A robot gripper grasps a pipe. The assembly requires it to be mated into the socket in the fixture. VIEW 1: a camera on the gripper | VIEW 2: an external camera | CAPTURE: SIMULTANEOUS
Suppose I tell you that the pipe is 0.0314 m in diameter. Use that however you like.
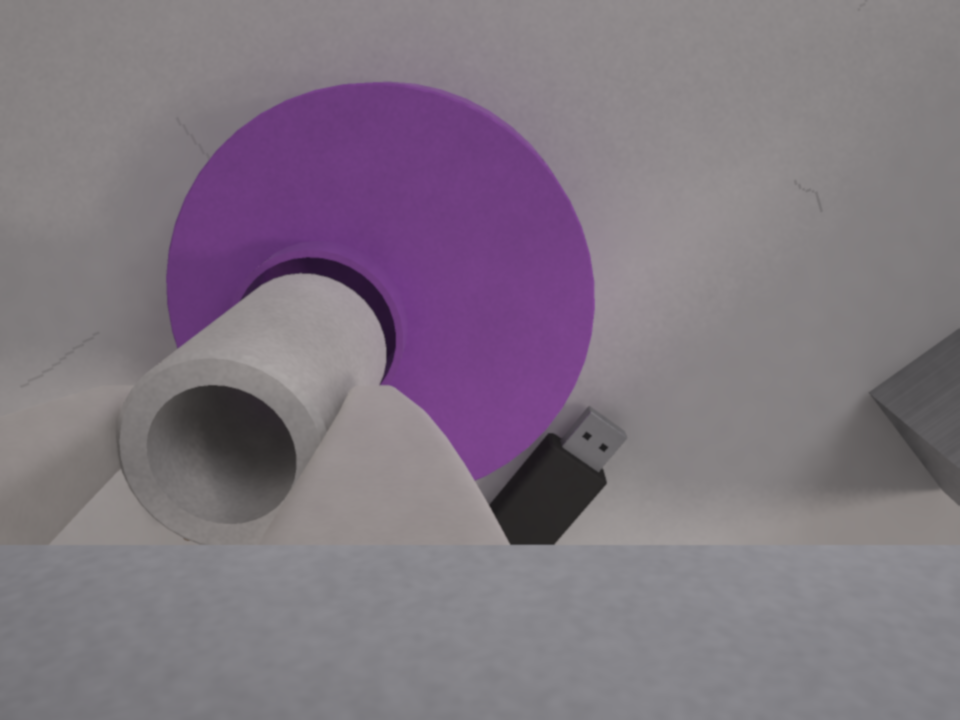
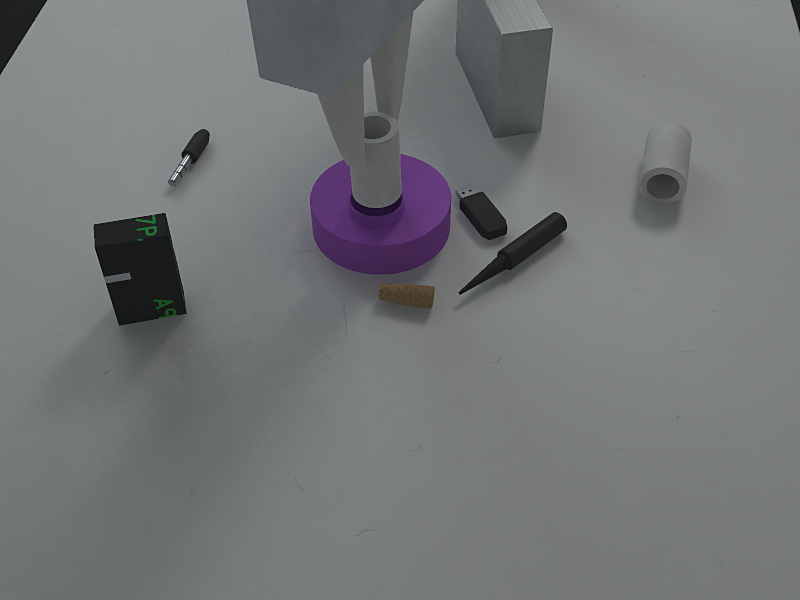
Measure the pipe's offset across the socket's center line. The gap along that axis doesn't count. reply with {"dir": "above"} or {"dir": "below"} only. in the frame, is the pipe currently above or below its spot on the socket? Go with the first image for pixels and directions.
{"dir": "below"}
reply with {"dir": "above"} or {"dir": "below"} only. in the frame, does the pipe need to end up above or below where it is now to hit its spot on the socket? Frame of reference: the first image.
{"dir": "above"}
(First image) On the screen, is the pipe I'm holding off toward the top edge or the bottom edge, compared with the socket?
bottom
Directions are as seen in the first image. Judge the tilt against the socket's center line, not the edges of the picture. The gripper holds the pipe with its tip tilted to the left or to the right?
The tip is tilted to the right.
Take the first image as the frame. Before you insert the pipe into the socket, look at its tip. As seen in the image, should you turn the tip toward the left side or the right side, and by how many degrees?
The left side, 2.3 degrees
